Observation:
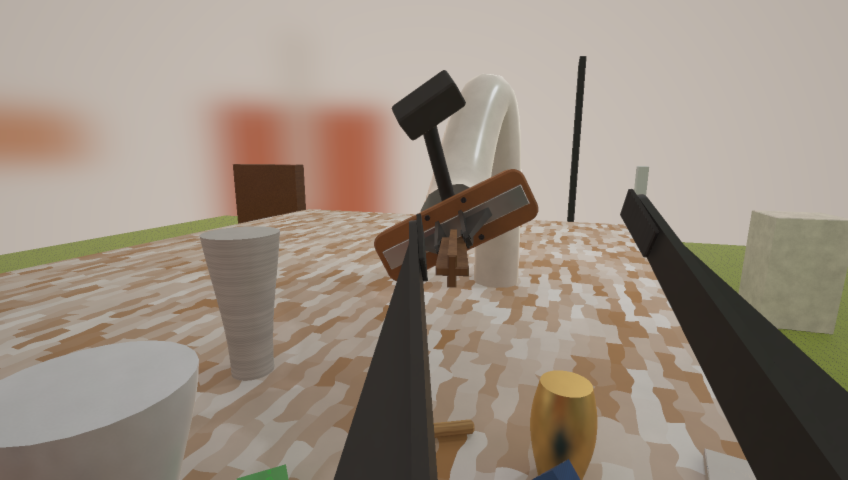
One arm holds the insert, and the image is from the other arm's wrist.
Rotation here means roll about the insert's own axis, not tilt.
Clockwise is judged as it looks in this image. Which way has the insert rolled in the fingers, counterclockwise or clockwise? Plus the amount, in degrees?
Clockwise, 27 degrees
